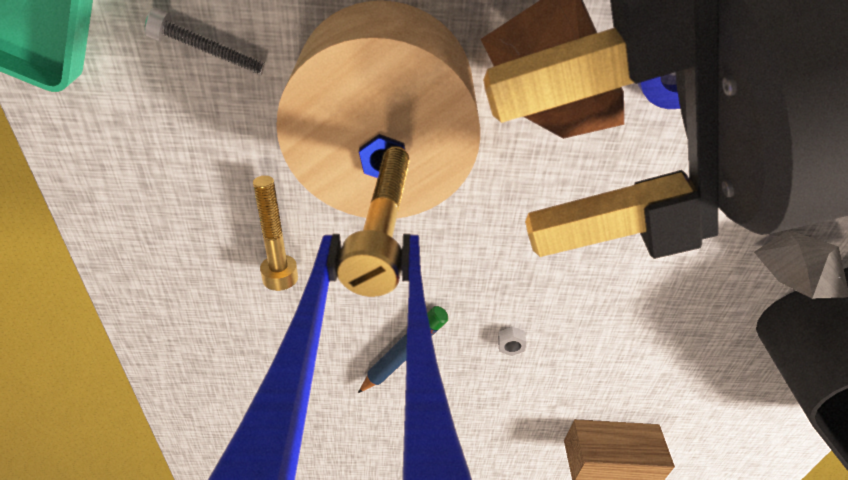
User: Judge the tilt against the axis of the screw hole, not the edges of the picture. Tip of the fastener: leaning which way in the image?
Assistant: Right
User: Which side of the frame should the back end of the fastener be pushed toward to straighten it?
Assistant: Right
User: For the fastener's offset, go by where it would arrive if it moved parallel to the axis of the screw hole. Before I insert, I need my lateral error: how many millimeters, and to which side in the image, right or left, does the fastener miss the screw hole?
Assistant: 5.0 mm, right
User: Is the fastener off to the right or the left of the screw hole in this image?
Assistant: The right
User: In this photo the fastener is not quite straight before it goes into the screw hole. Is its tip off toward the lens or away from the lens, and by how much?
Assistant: Toward the lens, 1.7°
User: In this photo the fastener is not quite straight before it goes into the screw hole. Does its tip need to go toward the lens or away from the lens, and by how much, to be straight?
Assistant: Away from the lens, 1.7°
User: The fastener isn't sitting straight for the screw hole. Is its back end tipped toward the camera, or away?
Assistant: Away
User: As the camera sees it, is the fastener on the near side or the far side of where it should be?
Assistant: the near side
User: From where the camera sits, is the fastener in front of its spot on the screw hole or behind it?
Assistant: in front
